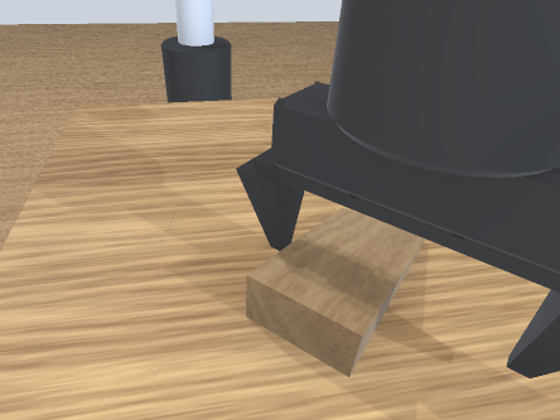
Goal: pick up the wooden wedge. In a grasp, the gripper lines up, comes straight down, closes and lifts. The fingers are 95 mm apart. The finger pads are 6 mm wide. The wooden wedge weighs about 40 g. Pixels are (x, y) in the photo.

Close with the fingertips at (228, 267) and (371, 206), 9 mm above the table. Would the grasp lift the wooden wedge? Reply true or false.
false
